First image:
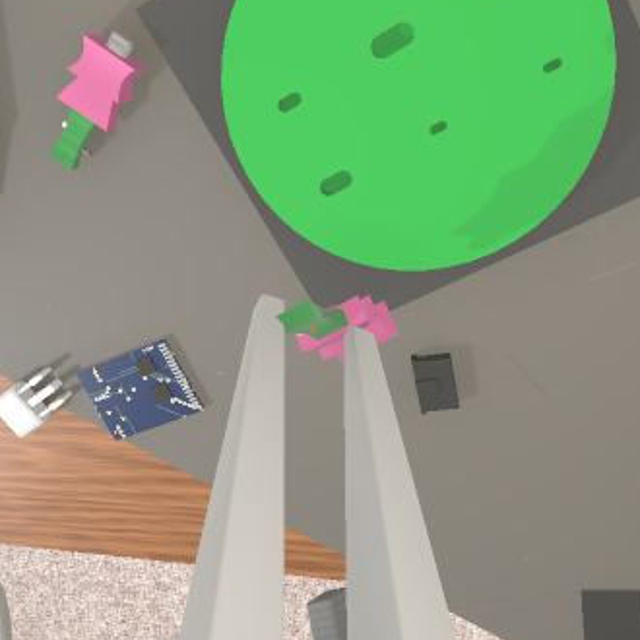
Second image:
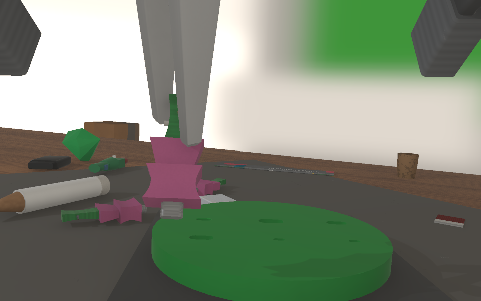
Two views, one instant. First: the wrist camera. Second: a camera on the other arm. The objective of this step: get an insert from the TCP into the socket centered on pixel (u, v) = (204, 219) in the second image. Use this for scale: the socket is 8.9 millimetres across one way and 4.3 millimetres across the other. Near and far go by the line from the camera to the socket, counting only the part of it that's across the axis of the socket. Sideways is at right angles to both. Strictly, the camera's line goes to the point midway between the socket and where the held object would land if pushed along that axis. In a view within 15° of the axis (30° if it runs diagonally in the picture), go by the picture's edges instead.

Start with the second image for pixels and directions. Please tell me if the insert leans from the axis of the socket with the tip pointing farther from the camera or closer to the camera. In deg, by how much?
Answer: Closer, 33°

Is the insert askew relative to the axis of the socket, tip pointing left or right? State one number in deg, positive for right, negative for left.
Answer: -2

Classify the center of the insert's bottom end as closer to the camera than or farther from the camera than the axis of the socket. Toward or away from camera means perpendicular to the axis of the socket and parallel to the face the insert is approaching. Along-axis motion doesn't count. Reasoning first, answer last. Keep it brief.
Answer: The second image: tip at (171, 217), socket at (204, 219)
The first image: tip at (368, 332), socket at (289, 102)
Let g be the gap along the axis, d the offset away from the second image's camera, and s the offset to the right in the second image
s ≈ -15.1 mm
In the second image it looks 0.3 mm out along the axis: 0.96 g + 0.29 d + 0.01 s = 0.3
In the first image it looks 79.4 mm across the axis (down is positive): -0.98 d - 0.2 s = 79.4
Solving: g = 24.0 mm, d = -77.9 mm
=> Closer

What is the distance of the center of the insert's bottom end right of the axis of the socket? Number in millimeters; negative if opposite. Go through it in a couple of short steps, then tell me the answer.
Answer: Tip at (171, 217), socket at (204, 219)
Gap along the axis ≈ 23.8 mm
Pushed straight in, it lands at (169, 277)
Its miss has a component of 30.9 px left
Scale that way ≈ 2.06 px/mm
Offset = 30.9 / 2.06 = 15.0 mm
=> -15.0
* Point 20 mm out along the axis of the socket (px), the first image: (276, 108)
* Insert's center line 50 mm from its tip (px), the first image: (303, 319)
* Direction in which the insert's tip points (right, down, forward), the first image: [0.41, 0.20, 0.89]
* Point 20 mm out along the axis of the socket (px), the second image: (205, 185)
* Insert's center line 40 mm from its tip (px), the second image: (178, 126)
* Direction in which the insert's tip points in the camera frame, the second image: [0.00, 0.90, -0.44]
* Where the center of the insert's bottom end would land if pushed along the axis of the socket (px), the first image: (374, 304)

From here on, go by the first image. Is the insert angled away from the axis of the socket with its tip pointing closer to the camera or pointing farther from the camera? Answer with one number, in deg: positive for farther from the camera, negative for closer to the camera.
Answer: +18

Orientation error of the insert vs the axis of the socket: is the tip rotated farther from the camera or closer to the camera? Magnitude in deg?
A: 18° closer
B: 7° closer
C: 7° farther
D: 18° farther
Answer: D
